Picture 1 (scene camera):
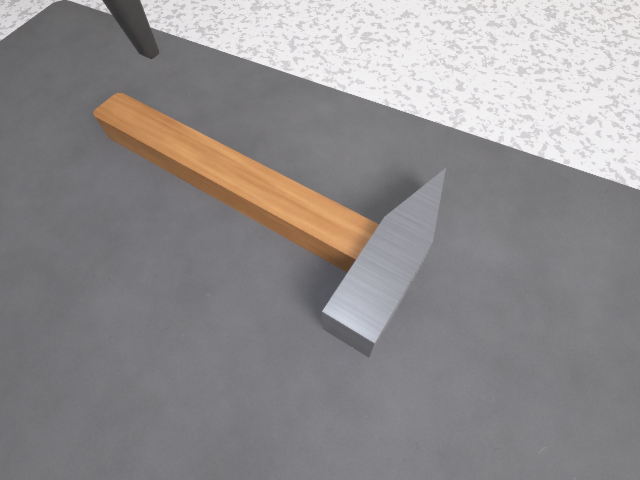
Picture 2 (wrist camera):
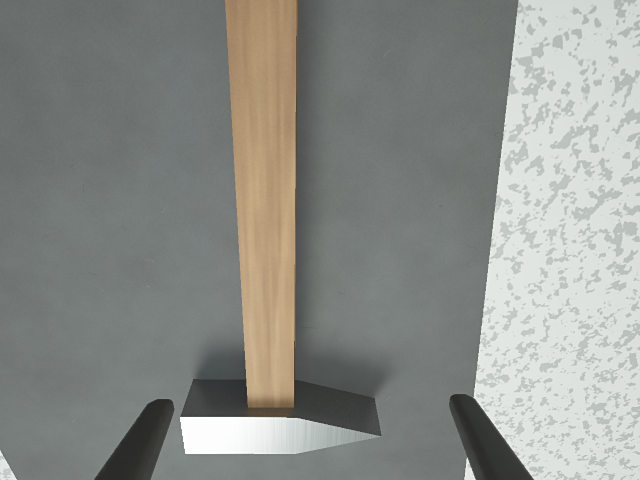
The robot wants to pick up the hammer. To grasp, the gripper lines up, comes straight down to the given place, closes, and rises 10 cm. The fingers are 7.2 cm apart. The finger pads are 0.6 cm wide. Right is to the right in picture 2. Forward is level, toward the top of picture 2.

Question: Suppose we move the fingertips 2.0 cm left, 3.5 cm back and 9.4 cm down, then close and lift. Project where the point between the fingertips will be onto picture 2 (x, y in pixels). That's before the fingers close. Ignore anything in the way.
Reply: (271, 310)

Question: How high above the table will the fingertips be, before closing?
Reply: 1.4 cm

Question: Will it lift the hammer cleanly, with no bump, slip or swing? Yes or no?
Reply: No

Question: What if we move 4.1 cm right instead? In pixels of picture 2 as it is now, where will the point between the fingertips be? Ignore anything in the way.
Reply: (468, 400)

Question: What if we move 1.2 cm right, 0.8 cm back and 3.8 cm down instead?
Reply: (345, 334)

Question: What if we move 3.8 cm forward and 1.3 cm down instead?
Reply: (311, 250)

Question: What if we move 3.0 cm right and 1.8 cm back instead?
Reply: (419, 449)
